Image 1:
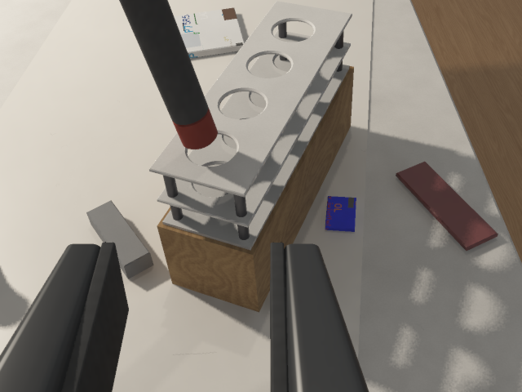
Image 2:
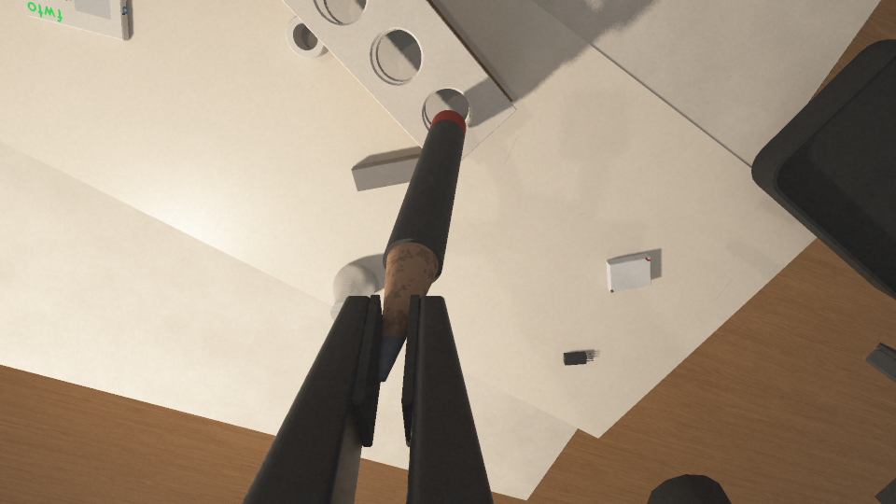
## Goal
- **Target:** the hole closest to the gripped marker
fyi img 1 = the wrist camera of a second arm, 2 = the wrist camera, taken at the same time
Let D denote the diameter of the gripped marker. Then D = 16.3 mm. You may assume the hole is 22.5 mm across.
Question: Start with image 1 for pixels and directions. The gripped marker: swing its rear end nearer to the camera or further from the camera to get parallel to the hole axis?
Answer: nearer

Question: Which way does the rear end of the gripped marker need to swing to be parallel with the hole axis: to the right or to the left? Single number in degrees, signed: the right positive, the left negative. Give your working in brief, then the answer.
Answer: Leading end at (200, 138)
50 mm back along its center line: (160, 40)
If it were straight, that would be at (183, 39)
The difference has a component of 23.6 px to the left
At about 2.64 px/mm, that's 23.6 / 2.64 = 8.9 mm
Its rear end leans asin(8.9 / 50) = 10° that way, so its leading end points to the right
So: +10

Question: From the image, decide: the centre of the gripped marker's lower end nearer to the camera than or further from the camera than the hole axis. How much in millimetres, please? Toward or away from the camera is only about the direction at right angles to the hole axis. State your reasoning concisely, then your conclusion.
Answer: Leading end at (200, 138), hole at (211, 147)
Gap along the axis ≈ 8.1 mm
Pushed straight in, it lands at (202, 152)
Its miss has a component of 2.8 px nearer to the camera
Scale that way ≈ 1.5 px/mm
Offset = 2.8 / 1.5 = 1.9 mm
So: 1.9 mm nearer
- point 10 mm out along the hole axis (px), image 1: (209, 130)
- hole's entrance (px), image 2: (447, 113)
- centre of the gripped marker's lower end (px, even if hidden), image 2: (448, 127)
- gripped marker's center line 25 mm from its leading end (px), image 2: (443, 147)
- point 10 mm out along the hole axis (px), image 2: (447, 117)
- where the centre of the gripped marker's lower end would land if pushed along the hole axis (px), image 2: (448, 123)

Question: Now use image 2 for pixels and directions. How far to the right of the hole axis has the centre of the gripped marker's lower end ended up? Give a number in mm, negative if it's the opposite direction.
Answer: +0.7

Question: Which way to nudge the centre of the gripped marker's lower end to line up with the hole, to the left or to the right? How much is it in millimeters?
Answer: 0.7 mm left
